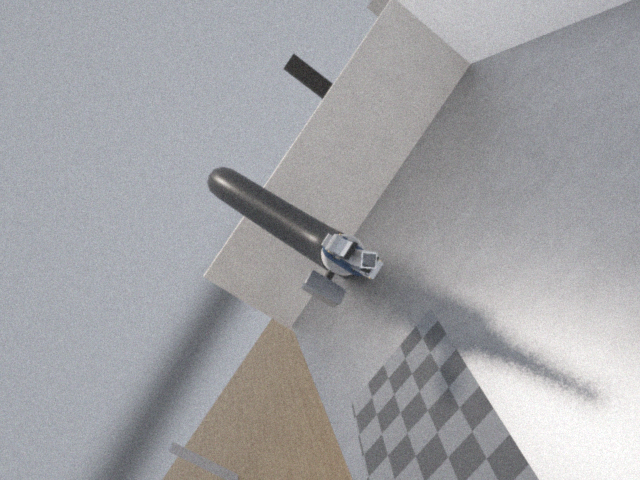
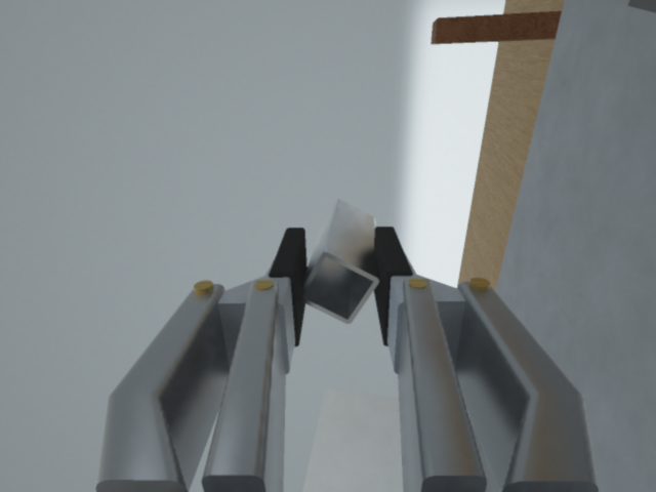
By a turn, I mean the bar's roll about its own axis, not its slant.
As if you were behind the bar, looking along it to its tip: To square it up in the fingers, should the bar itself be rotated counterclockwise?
Yes

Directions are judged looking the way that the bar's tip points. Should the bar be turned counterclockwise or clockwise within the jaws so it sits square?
Counterclockwise

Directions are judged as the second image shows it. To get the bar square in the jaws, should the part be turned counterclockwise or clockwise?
Counterclockwise
